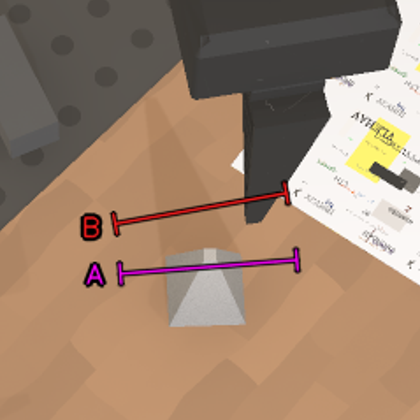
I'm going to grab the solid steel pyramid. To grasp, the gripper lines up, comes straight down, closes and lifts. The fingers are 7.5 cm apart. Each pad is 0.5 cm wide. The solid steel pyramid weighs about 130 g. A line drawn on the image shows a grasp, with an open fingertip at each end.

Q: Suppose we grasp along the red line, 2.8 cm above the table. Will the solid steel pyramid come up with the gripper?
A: No
